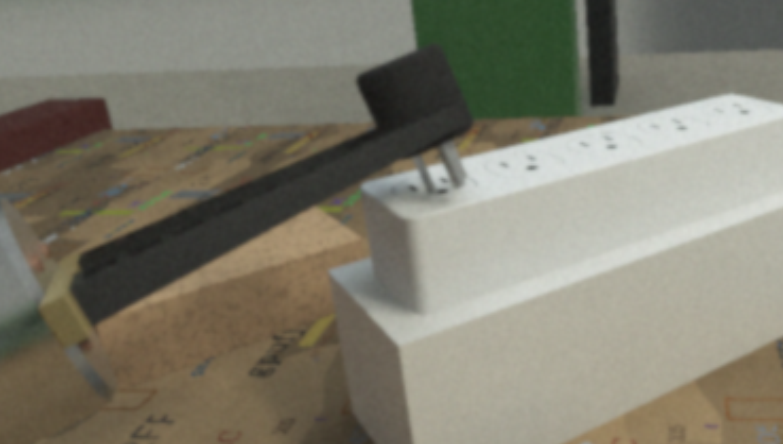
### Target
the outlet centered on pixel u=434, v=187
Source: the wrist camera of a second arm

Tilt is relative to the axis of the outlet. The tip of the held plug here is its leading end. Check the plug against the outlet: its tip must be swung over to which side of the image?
Left

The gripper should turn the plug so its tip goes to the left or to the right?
So the tip goes to the left.

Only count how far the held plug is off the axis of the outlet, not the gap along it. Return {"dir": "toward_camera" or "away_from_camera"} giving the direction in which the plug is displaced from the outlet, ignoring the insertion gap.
{"dir": "toward_camera"}

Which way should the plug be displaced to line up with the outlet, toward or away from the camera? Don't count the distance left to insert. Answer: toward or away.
away

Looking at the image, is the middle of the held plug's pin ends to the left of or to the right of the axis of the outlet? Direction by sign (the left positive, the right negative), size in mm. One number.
-7

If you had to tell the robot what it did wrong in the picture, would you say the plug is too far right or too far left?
I'd say it's too far right.

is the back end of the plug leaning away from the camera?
yes

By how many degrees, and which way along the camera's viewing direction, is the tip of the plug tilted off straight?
8° toward the camera

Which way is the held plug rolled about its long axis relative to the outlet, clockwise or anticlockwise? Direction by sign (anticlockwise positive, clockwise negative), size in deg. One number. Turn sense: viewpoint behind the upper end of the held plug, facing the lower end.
0

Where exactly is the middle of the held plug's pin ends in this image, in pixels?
[454, 186]

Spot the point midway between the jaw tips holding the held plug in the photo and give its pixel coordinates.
[441, 115]

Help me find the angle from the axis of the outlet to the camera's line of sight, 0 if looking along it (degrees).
71

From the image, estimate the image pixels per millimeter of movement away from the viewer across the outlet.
0.9

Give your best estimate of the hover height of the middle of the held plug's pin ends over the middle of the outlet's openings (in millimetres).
4

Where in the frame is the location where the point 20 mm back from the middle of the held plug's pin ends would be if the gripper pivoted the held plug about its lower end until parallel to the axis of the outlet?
[448, 132]

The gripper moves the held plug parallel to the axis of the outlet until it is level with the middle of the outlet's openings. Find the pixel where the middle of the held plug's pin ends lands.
[455, 198]

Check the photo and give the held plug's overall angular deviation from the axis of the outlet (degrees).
19
